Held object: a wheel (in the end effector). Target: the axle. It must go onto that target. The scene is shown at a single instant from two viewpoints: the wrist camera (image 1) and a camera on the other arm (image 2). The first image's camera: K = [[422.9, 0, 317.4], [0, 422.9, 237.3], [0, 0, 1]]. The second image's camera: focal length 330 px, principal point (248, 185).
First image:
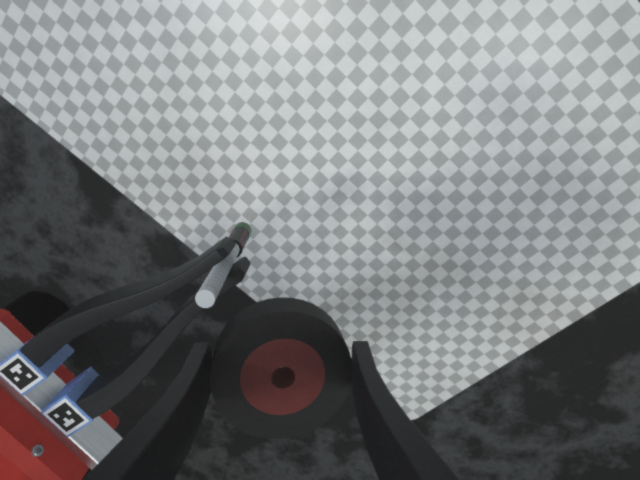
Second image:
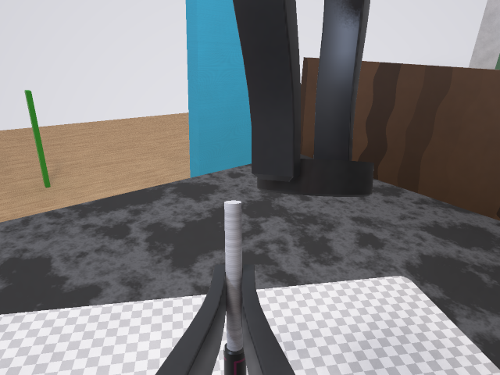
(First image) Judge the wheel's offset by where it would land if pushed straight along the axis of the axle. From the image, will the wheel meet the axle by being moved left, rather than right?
Yes
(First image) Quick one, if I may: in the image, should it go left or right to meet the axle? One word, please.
left
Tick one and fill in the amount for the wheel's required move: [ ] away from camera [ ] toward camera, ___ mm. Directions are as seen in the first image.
Toward camera, 13.0 mm
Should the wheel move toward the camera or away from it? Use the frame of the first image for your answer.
toward
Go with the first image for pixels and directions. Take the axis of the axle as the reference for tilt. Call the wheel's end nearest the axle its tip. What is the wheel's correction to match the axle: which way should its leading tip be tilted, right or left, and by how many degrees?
Right, 6 degrees
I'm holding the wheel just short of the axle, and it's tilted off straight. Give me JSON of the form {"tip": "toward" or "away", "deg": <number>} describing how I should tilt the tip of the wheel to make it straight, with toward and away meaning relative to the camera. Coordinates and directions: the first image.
{"tip": "toward", "deg": 3}
